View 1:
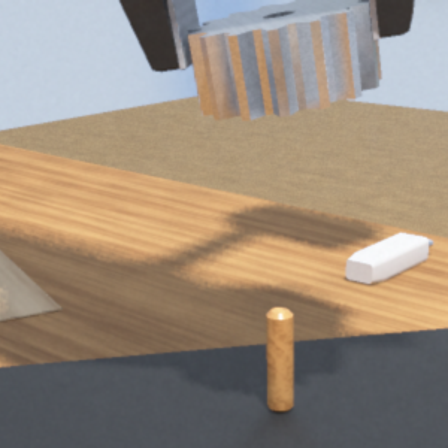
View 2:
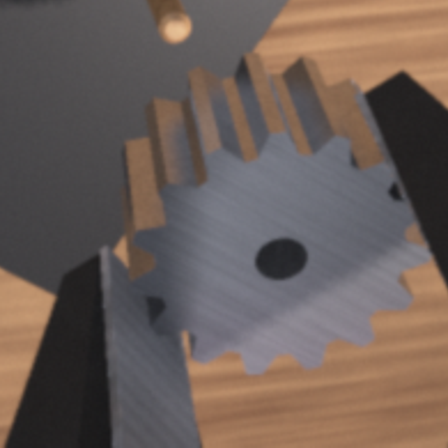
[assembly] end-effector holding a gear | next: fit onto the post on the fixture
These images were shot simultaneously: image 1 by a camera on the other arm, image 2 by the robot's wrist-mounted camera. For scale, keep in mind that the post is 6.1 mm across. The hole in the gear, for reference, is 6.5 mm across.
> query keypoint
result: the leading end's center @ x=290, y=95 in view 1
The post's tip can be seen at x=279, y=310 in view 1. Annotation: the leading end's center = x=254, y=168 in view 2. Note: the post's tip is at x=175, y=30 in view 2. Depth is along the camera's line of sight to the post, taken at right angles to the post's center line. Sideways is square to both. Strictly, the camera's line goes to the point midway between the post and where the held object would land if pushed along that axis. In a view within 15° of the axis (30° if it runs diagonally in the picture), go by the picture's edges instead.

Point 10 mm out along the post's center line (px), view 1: x=279, y=267
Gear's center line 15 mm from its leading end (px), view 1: x=279, y=16
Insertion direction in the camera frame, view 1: [0.03, 0.88, 0.47]
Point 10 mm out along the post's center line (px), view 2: x=187, y=55
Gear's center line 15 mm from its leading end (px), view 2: x=280, y=257
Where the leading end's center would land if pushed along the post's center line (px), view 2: x=184, y=19
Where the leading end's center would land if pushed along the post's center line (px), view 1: x=291, y=309
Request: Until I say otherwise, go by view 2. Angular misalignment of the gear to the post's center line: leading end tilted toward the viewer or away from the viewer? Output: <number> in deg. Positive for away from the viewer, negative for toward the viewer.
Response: -6
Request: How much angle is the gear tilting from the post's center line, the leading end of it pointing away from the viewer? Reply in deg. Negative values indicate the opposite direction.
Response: -6
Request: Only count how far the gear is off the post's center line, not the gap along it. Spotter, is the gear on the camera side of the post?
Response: Yes
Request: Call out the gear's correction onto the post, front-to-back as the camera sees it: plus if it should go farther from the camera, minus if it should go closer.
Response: +1 mm
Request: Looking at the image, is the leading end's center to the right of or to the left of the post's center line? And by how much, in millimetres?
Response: Right, 2 mm
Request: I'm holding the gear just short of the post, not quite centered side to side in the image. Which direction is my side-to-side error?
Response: Rightward.
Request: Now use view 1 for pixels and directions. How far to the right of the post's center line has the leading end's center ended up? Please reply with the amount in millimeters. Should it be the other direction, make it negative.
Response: +3
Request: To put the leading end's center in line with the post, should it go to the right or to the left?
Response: Left
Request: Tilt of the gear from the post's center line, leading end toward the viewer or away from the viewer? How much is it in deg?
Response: Away, 3 degrees
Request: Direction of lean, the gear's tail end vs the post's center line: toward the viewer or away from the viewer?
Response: Toward
